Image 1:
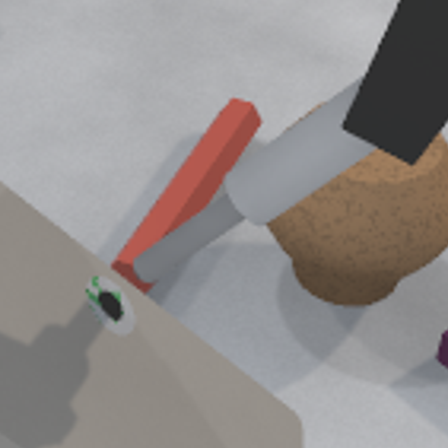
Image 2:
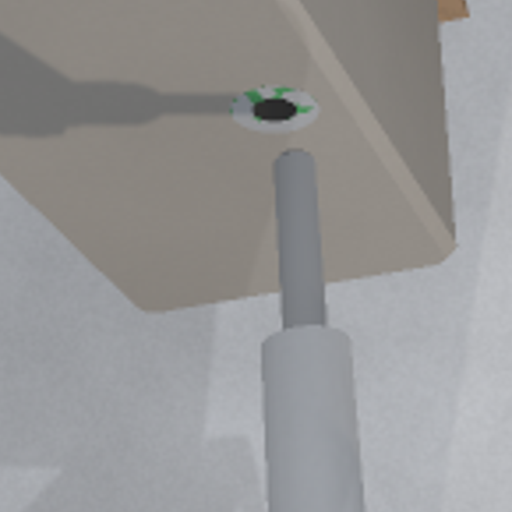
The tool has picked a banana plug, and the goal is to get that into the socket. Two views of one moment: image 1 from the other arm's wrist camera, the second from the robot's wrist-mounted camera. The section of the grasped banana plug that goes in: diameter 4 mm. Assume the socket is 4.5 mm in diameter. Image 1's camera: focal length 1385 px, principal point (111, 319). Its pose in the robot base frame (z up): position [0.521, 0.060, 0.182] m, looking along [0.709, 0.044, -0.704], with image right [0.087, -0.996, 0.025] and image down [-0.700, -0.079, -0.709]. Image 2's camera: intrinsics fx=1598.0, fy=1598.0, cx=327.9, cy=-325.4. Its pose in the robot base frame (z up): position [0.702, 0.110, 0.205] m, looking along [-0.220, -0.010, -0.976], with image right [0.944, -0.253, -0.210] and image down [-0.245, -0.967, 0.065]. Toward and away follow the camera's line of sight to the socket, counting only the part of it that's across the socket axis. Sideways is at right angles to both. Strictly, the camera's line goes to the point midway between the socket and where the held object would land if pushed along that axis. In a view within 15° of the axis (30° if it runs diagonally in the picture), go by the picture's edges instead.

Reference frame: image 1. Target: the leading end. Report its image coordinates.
(140, 272)

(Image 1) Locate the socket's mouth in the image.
(110, 305)

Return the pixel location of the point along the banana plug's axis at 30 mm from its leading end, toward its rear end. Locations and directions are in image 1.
(322, 145)

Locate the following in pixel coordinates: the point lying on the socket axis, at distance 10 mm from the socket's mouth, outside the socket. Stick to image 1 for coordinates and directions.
(165, 268)

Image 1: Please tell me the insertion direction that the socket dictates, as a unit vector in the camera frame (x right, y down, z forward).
[-0.70, 0.47, 0.55]

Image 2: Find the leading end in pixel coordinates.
(293, 156)

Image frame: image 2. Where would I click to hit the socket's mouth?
(274, 109)

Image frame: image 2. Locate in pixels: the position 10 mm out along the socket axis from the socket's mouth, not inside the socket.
(274, 205)

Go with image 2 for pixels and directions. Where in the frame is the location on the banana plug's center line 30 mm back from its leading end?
(315, 490)

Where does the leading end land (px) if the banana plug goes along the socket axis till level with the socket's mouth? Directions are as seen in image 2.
(293, 104)

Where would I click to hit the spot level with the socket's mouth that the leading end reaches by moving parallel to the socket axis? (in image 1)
(110, 293)

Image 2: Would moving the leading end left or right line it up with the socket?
left

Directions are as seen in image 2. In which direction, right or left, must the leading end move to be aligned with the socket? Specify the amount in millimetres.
left, 1.9 mm

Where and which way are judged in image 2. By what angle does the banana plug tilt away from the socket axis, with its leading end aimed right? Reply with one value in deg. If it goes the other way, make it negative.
-3

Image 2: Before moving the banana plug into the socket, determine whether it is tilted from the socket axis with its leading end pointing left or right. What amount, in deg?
left, 3°

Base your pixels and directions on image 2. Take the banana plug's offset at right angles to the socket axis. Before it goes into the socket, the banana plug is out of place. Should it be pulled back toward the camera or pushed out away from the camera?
Pushed out

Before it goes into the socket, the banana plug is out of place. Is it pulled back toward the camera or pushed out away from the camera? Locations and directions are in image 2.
Pulled back
